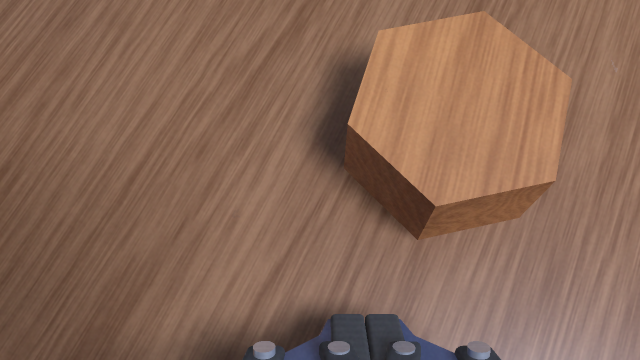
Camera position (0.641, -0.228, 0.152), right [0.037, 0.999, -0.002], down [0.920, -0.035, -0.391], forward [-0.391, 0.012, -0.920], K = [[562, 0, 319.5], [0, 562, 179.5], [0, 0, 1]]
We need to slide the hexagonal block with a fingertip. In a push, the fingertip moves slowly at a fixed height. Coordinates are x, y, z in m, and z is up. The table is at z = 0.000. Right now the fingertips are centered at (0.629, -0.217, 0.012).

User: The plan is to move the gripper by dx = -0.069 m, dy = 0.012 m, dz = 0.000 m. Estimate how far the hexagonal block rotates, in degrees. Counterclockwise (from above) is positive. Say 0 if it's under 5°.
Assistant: -21

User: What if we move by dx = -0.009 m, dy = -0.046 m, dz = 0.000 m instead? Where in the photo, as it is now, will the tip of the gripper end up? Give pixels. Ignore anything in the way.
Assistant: (172, 330)

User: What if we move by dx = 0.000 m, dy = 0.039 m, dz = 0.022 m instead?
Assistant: (562, 342)

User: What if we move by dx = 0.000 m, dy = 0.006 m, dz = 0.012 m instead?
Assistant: (395, 353)
